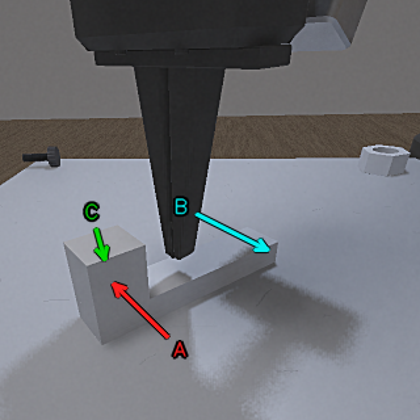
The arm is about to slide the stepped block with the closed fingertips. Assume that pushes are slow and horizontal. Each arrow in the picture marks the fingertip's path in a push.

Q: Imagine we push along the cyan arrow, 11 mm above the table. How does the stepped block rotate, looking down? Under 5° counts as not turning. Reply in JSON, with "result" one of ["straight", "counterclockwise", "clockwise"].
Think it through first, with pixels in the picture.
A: The push goes from (197, 214) to (267, 249).
In the picture, it goes mostly right.
The center of mass is at (164, 275). Projected to the push's height, it's at (164, 280).
The push's line passes above the center of mass.
Pushing right, above the center of mass, turns it clockwise.
Answer: {"result": "clockwise"}
